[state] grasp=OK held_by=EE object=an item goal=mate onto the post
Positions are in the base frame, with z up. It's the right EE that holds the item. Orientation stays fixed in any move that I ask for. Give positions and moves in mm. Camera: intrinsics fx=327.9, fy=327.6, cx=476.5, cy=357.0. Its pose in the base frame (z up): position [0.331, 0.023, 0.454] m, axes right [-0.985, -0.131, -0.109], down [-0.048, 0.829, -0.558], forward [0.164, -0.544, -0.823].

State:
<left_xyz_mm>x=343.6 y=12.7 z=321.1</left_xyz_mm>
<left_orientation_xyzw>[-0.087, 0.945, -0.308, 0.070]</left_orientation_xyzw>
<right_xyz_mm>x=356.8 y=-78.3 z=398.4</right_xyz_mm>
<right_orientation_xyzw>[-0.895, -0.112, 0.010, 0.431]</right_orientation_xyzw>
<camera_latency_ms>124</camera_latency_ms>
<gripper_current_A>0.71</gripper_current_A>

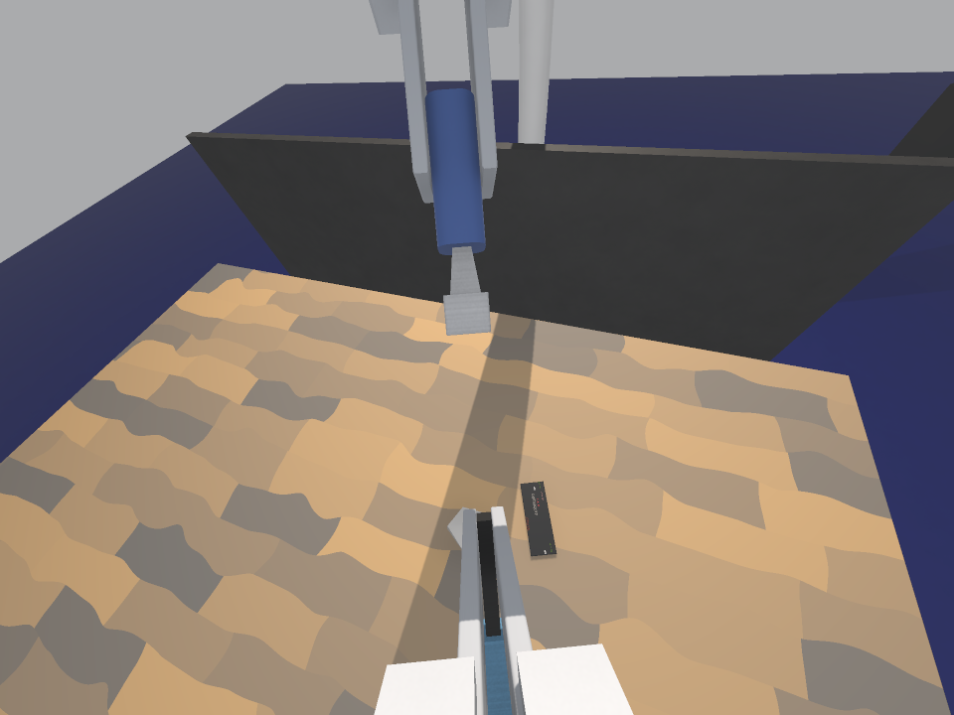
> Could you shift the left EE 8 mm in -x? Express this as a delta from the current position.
x=-8.0 y=0.0 z=0.0
